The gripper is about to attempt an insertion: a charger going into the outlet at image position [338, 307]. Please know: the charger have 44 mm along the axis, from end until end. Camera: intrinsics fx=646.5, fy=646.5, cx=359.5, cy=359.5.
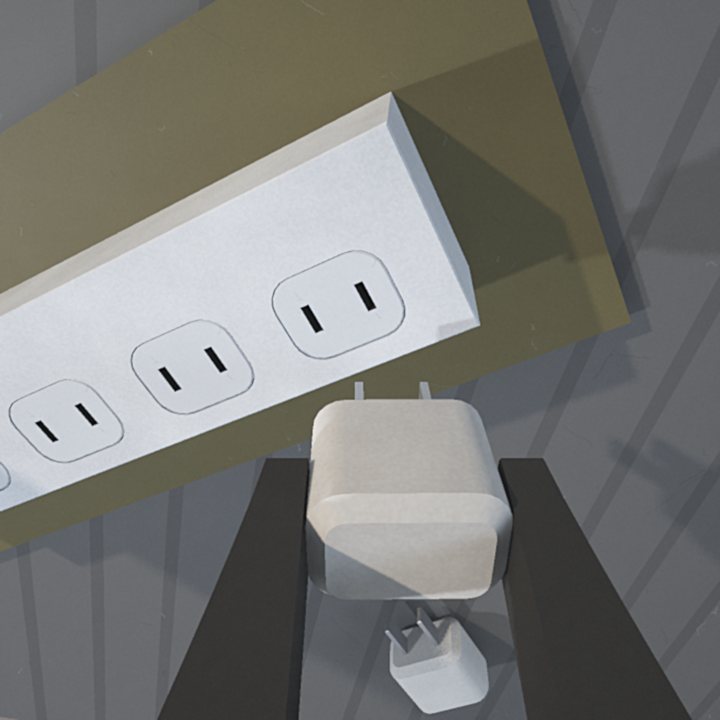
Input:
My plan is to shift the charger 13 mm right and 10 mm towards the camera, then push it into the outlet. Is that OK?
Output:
Not yet. That move goes the wrong way. Tilt the charger's tail end 4 deg left and 4 deg away from the camera, pivoting on its tip. Turn it 27 deg counterclockwise, as seen from its tail end. Move the charger 13 mm left and 10 mm towards the camera. Then guide it straight in.

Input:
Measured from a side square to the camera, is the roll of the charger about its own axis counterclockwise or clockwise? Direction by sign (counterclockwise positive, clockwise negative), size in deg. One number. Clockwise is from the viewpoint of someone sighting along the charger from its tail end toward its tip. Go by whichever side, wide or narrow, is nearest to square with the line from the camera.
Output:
-7
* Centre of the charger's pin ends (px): [390, 394]
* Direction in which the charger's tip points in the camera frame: [-0.02, -0.48, 0.88]
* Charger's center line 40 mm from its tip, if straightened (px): [384, 550]
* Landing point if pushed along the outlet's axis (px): [392, 355]
